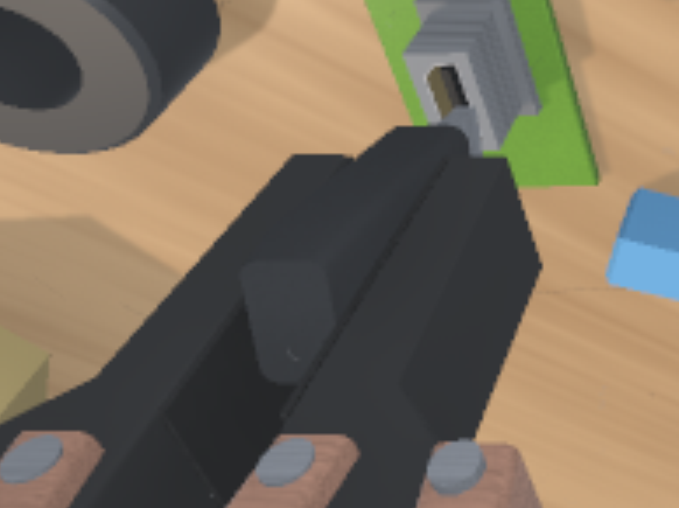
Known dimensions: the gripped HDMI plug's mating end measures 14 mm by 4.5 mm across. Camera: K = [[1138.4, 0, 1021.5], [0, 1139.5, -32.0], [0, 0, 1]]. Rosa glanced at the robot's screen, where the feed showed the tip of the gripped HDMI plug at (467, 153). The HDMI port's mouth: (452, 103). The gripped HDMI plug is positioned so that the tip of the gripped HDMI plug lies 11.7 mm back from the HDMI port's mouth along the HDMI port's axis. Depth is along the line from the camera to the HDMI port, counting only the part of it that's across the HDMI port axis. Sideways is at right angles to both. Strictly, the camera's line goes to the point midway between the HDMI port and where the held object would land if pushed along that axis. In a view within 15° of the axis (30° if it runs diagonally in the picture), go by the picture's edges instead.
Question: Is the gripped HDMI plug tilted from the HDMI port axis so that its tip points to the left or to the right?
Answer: Right
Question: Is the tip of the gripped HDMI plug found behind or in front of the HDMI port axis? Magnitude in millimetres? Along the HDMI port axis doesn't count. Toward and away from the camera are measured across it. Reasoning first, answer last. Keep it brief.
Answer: Tip at (467, 153), HDMI port at (452, 103)
Gap along the axis ≈ 11.7 mm
Pushed straight in, it lands at (497, 98)
Its miss has a component of 23.1 px toward the viewer
Scale that way ≈ 4.97 px/mm
Offset = 23.1 / 4.97 = 4.6 mm
Answer: In front, 4.6 mm
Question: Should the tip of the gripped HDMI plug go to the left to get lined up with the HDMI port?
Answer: Yes
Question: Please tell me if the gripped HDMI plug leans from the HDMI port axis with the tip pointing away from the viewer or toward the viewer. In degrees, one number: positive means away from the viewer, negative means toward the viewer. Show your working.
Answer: If it were straight, the gripped HDMI plug would be seen about 48° from end-on
It's seen about 34° from end-on
Its tail end leans 48 - 34 = 14° toward the viewer, so its tip points away from the viewer
Answer: 14
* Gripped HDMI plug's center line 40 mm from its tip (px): (296, 319)
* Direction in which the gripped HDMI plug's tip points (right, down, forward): [-0.02, -0.27, 0.96]
